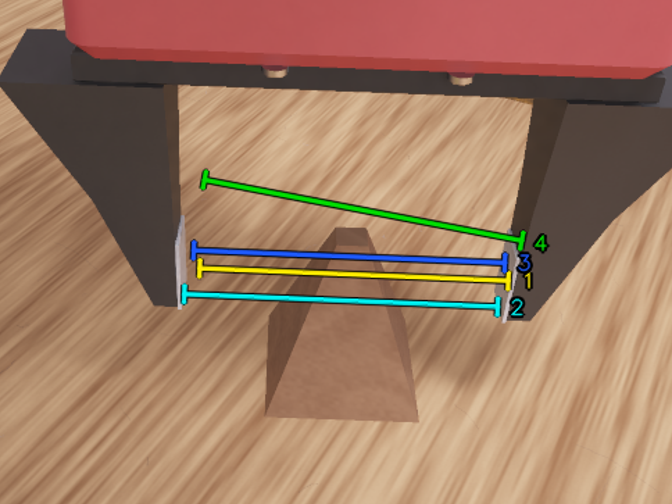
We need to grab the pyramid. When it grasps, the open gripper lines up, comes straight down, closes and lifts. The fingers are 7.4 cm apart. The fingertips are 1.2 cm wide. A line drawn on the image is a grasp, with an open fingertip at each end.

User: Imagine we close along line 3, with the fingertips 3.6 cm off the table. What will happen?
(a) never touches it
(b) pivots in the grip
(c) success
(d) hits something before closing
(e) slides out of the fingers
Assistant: c
